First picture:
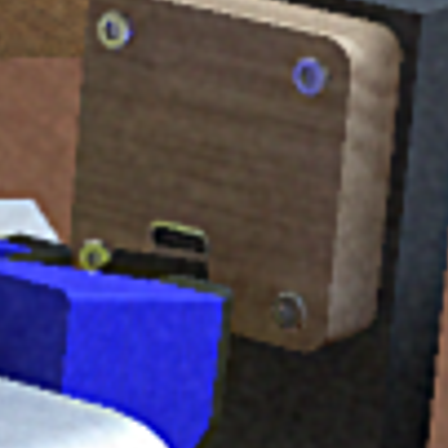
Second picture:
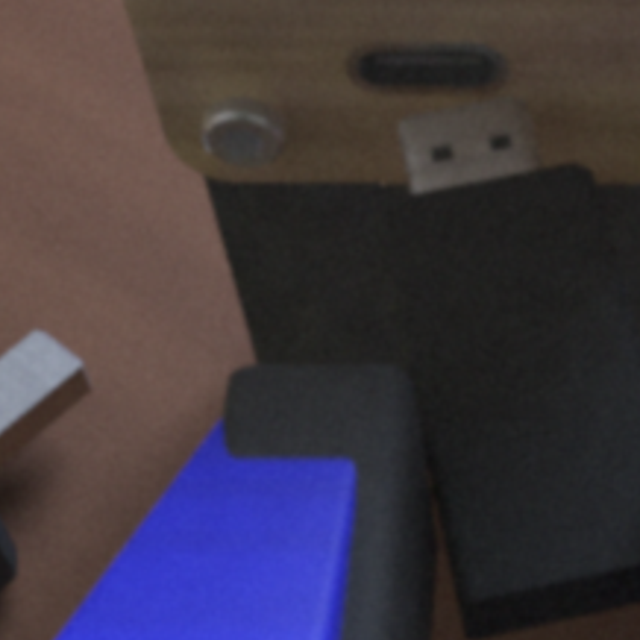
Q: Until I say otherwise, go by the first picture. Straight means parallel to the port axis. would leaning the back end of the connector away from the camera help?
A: yes
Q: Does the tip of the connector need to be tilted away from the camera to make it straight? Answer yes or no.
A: no
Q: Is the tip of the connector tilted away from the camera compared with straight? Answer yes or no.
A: yes
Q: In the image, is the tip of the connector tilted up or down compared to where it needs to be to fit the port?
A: up
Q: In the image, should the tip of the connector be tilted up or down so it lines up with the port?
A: down
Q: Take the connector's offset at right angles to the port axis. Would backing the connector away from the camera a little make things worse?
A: No
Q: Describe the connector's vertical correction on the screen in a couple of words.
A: Move it up
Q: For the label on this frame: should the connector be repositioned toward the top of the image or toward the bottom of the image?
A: Top
